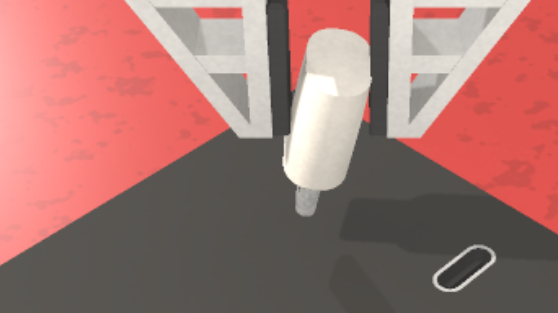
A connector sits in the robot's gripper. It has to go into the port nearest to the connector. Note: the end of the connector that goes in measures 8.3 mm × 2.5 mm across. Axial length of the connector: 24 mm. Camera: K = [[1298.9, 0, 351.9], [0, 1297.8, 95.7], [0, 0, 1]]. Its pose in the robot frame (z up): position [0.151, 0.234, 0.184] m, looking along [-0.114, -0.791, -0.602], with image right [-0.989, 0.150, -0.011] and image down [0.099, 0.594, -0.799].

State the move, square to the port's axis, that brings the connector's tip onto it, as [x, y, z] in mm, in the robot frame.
[-18.4, 11.9, 0.0]

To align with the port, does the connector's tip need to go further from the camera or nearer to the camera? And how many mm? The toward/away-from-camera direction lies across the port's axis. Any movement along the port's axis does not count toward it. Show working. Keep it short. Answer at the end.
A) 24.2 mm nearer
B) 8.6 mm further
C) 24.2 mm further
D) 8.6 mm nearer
Tip at (305, 191), port at (464, 268)
Gap along the axis ≈ 5.0 mm
Pushed straight in, it lands at (307, 220)
Its miss has a component of 46.3 px further from the camera
Scale that way ≈ 5.4 px/mm
Offset = 46.3 / 5.4 = 8.6 mm
Final answer: D

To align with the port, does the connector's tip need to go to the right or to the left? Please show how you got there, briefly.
Tip at (305, 191), port at (464, 268)
Gap along the axis ≈ 5.0 mm
Pushed straight in, it lands at (307, 220)
Its miss has a component of 157.6 px to the left
Scale that way ≈ 7.8 px/mm
Offset = 157.6 / 7.8 = 20.2 mm
Final answer: Right

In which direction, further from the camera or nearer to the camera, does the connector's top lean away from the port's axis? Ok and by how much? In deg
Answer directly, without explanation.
10° nearer

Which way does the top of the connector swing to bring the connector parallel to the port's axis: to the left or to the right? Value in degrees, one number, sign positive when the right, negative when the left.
-11

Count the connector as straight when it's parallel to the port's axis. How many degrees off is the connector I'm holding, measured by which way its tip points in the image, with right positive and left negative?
-11°

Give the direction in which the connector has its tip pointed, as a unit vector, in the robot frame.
[0.17, -0.20, -0.97]

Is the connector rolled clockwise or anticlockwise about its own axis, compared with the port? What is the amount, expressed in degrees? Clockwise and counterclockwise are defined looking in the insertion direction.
45° anticlockwise

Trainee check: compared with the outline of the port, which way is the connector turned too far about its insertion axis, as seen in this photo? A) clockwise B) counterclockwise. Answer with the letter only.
B

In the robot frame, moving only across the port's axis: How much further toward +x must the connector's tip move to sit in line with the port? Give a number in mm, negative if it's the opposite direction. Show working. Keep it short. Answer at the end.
Move to the right ≈ 20.2 mm, along [-0.98, 0.17, 0.00]
Move further from the camera ≈ -8.6 mm, along [-0.17, -0.98, 0.00]
x: 20.2 × -0.98 + -8.6 × -0.17 = -18.3 mm
Final answer: -18.3
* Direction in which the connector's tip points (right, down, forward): [-0.18, 0.67, 0.72]
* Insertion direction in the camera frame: [0.01, 0.80, 0.60]
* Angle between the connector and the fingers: 13°
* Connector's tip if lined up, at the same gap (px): (466, 239)
